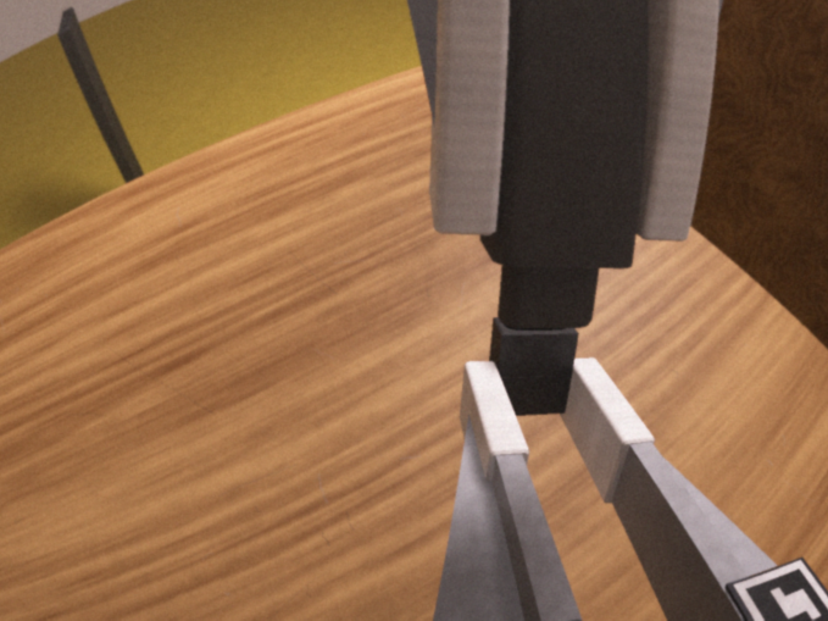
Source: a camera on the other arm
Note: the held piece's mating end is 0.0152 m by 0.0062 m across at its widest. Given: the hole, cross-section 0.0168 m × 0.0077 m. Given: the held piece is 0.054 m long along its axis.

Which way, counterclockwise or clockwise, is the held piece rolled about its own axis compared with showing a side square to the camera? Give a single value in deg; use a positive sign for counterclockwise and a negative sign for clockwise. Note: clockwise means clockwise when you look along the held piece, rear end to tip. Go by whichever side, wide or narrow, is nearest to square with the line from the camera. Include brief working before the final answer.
Across its tip, its midline runs from x=500, y=320 to x=587, y=320
Square to the camera, that would run from x=500, y=315 to x=590, y=325
So it's rolled about 17° counterclockwise
Answer: 17
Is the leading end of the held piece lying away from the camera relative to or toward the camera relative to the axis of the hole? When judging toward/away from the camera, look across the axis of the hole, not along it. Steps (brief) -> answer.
Tip at x=545, y=320, hole at x=535, y=324
Gap along the axis ≈ 19.8 mm
Pushed straight in, it lands at x=529, y=428
Its miss has a component of 100.4 px toward the camera
Scale that way ≈ 2.11 px/mm
Offset = 100.4 / 2.11 = 47.6 mm
Answer: Toward
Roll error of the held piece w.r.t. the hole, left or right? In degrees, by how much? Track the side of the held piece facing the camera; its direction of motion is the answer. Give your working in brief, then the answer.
Across its tip, its midline runs from x=500, y=320 to x=587, y=320
Matched to the hole, that would run from x=500, y=321 to x=587, y=320
So it's rolled about 2° left
Answer: Left, 2°
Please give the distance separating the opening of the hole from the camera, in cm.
13.2 cm
